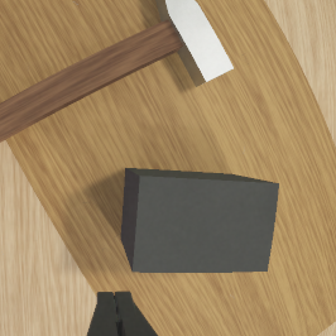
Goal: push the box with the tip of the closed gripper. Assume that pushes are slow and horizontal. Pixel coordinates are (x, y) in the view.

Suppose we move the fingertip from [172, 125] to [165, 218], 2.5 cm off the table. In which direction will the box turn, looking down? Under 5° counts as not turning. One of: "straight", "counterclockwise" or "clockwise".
counterclockwise
